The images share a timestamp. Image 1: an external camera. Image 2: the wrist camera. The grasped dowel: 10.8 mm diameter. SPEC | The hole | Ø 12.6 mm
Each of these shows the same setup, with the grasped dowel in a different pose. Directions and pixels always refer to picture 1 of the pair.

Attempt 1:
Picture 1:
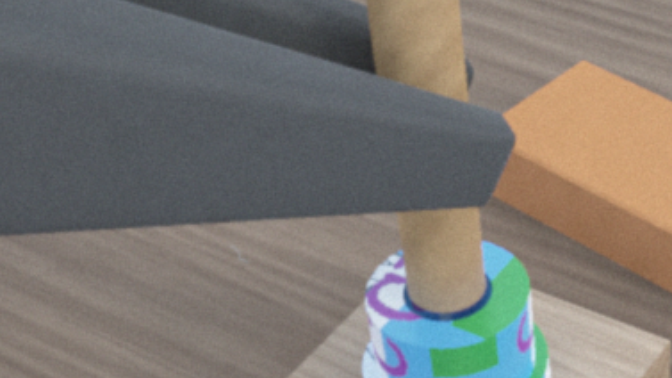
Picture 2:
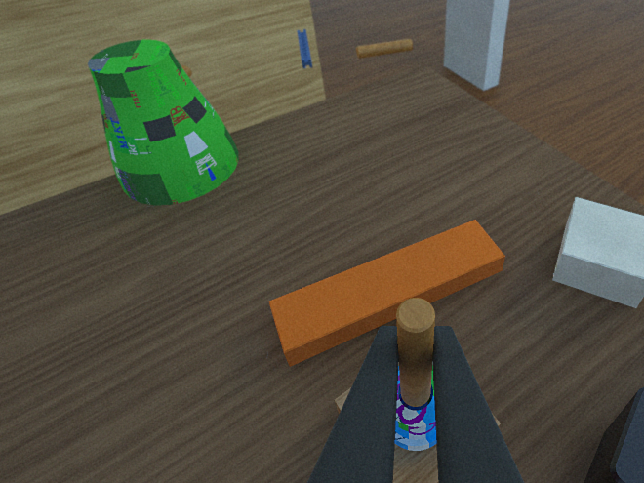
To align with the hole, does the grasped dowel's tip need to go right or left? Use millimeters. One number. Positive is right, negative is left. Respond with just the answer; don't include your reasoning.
0
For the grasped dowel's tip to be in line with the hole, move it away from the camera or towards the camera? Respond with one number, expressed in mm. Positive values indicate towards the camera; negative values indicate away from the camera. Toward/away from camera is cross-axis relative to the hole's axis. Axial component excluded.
0
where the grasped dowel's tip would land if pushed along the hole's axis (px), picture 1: (447, 290)
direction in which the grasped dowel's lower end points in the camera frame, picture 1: [0.02, 0.70, 0.71]

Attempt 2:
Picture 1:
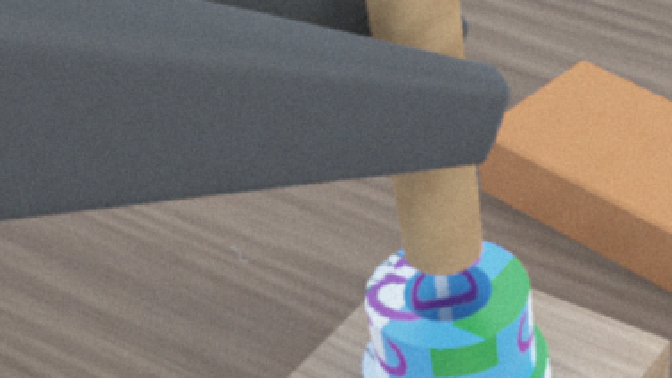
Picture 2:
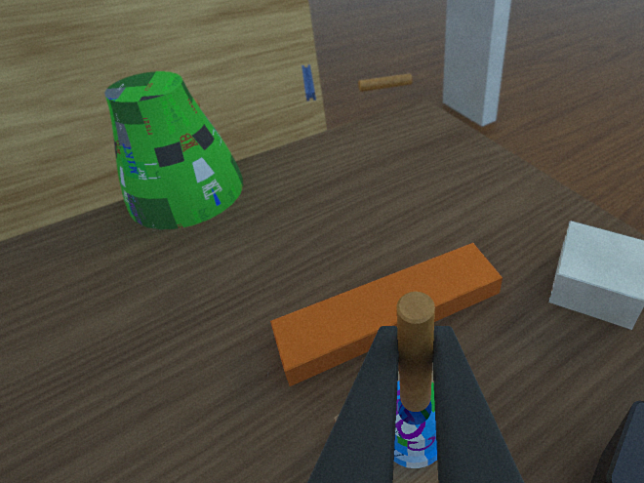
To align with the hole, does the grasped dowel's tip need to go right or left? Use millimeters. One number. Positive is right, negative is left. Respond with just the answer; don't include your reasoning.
0
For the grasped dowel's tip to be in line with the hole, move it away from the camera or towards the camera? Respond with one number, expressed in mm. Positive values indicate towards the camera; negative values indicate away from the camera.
0
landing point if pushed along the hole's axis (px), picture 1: (448, 292)
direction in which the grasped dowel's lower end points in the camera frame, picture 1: [0.02, 0.70, 0.71]

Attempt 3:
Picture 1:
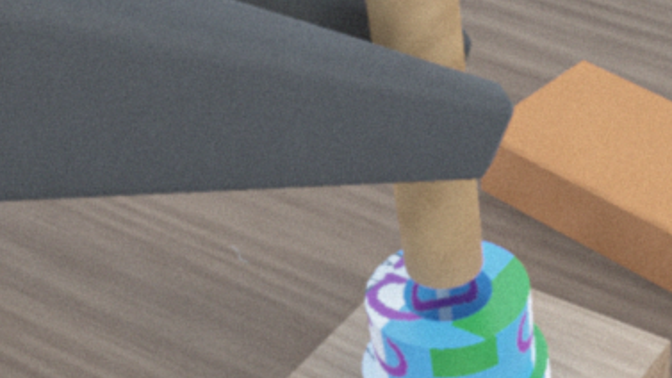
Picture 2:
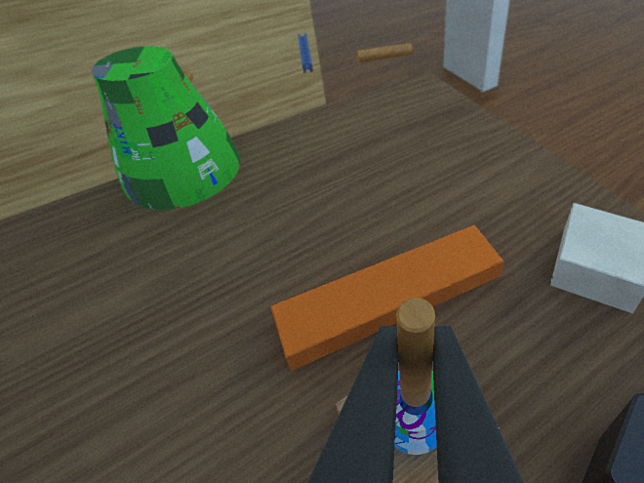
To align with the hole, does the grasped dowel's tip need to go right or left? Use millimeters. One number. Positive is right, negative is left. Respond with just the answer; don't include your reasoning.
0
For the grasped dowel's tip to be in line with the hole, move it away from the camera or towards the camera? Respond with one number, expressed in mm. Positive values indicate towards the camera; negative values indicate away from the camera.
0
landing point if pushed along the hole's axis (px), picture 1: (447, 291)
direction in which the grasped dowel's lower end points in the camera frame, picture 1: [0.02, 0.70, 0.71]
